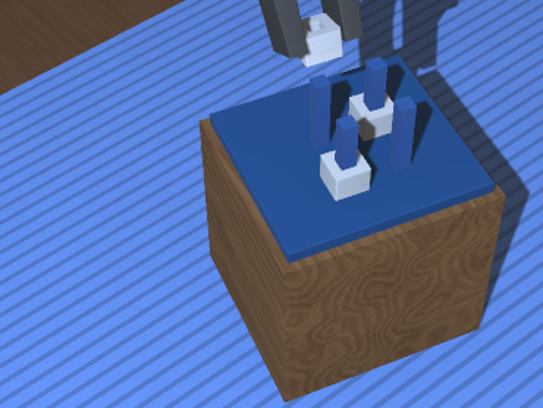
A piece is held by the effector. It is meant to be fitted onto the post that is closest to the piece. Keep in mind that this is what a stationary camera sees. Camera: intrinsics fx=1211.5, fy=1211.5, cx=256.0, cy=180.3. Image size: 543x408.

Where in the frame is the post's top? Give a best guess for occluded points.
[320, 81]
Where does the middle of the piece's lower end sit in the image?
[317, 53]
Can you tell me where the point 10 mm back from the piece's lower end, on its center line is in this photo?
[315, 35]
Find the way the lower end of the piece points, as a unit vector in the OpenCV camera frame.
[0.12, 0.81, 0.57]
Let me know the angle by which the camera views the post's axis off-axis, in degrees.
46°
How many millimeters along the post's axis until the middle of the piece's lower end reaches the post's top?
20.6 mm
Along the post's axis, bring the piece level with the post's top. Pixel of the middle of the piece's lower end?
[316, 84]
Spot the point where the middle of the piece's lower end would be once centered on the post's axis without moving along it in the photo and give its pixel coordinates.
[321, 50]
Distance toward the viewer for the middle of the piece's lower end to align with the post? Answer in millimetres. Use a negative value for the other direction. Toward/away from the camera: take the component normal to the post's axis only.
-2.5
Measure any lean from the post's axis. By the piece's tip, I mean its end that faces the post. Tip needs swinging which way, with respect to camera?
Away from the camera.
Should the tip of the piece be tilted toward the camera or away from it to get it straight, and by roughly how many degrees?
Away from the camera, 13°
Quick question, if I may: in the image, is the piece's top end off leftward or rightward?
It is off 6° leftward.
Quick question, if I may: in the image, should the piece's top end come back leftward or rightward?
It should come back 6° rightward.
